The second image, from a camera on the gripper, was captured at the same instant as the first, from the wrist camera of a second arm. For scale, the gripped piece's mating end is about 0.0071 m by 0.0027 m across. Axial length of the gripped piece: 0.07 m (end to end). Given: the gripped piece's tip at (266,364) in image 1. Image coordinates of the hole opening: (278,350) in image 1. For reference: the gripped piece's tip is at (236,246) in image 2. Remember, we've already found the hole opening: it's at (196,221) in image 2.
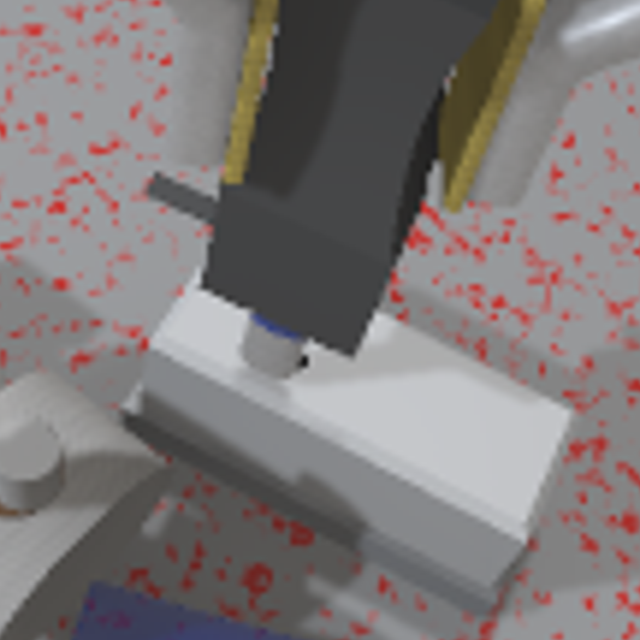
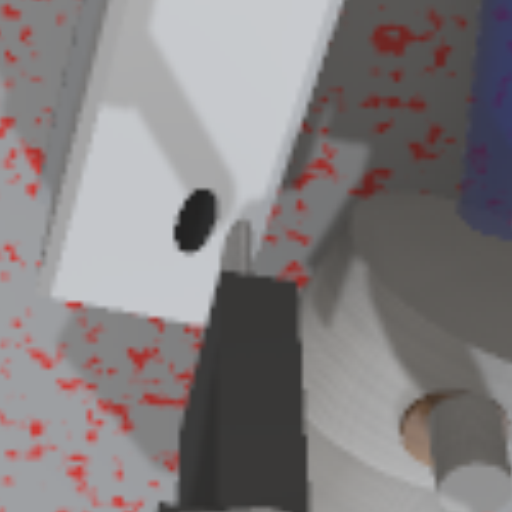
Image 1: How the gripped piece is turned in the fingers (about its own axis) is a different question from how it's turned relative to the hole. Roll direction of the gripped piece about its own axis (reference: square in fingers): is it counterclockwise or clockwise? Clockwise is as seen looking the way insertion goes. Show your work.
Across its tip, its midline runs from (240,352) to (292,377)
Square in the fingers, that would run from (237,361) to (294,368)
So it's rolled about 21° clockwise
Answer: clockwise
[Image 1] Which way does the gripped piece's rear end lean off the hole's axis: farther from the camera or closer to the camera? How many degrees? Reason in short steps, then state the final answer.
If it were straight, the gripped piece would be seen about 31° from end-on
It's seen about 31° from end-on
Its rear end leans 31 - 31 = 0°
Answer: 0°
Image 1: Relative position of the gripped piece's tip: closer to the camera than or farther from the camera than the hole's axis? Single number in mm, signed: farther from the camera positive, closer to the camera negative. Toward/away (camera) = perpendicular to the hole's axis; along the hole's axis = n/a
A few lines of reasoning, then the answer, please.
Image 1: tip at (266,364), hole at (278,350)
Image 2: tip at (236,246), hole at (196,221)
Let g be the gap along the axis, d the offset away from image 1's camera, and s the offset to the right in image 1
s ≈ -0.9 mm
In image 1 it looks -2.1 mm out along the axis: 0.52 g + 0.85 d = -2.1
In image 2 it looks 2.2 mm out along the axis: 0.65 g - 0.76 s = 2.2
Solving: g = 2.3 mm, d = -3.9 mm
Answer: -3.9
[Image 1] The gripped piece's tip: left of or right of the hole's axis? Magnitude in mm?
0.9 mm left
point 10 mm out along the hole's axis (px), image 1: (291,306)
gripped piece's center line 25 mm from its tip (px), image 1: (305,245)
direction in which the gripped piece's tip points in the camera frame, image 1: [-0.02, 0.51, 0.86]
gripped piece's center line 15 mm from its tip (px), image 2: (237,365)
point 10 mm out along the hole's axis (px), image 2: (193,296)
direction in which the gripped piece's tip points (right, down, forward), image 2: [-0.01, -0.46, 0.89]
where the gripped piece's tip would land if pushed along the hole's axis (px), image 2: (236,229)
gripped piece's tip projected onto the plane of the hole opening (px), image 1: (263,374)
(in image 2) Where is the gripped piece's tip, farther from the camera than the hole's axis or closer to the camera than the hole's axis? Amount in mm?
0.9 mm farther
